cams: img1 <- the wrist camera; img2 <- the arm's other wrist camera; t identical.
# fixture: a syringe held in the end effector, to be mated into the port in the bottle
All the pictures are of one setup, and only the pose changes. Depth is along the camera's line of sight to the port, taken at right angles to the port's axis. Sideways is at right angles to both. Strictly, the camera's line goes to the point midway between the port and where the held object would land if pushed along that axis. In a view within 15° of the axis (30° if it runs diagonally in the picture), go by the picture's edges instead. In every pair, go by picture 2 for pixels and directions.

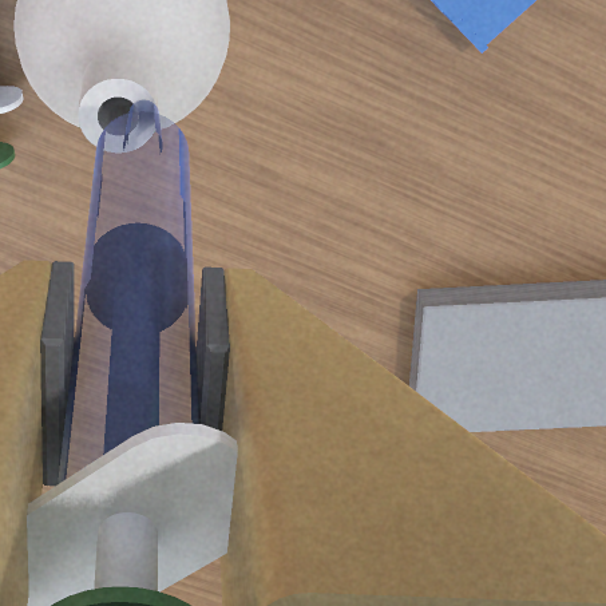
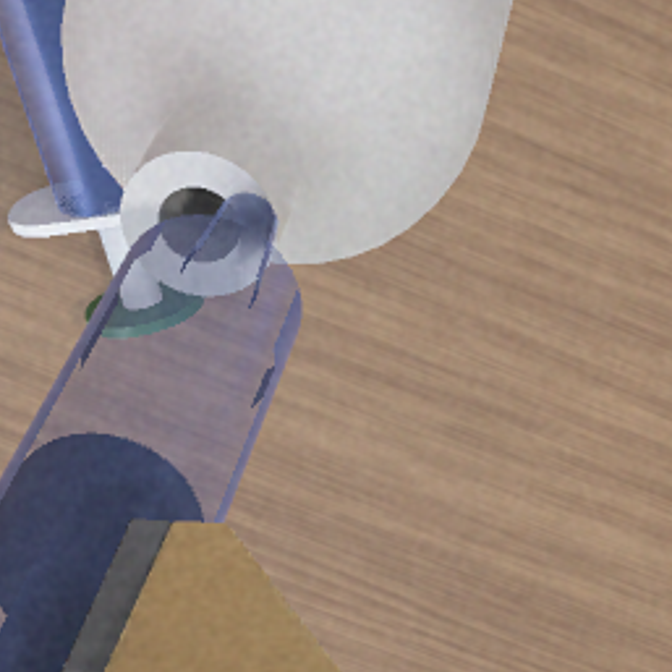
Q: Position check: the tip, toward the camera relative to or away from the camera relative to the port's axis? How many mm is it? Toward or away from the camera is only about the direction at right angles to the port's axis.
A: toward, 2.3 mm

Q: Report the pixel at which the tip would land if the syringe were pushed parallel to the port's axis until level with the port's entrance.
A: [248, 219]

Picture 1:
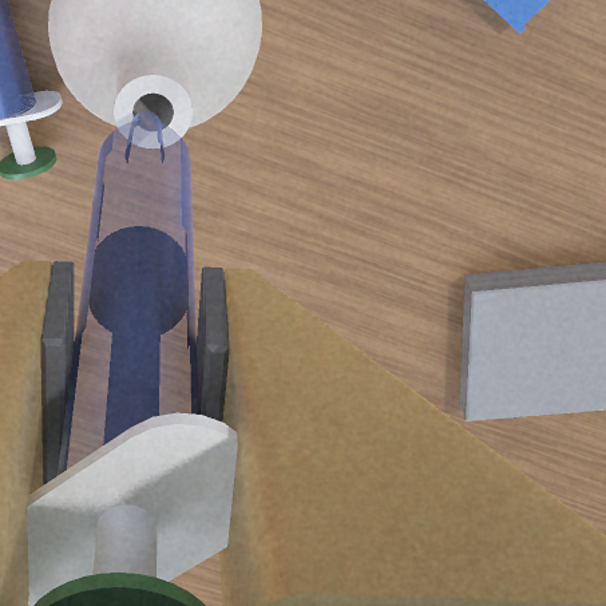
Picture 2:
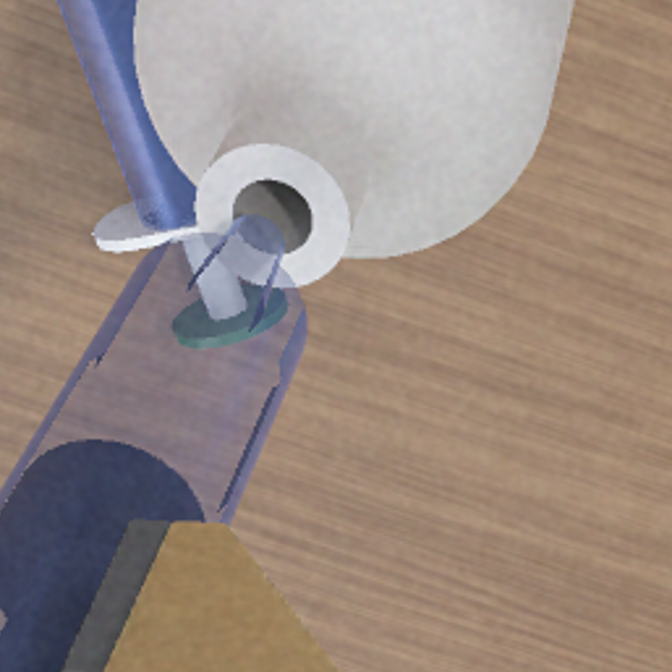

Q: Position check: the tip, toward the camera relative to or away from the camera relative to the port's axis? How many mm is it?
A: away, 1.4 mm

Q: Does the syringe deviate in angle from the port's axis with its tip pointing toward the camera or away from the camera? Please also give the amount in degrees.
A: away, 1°

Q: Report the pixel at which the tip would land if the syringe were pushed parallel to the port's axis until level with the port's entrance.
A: [261, 229]
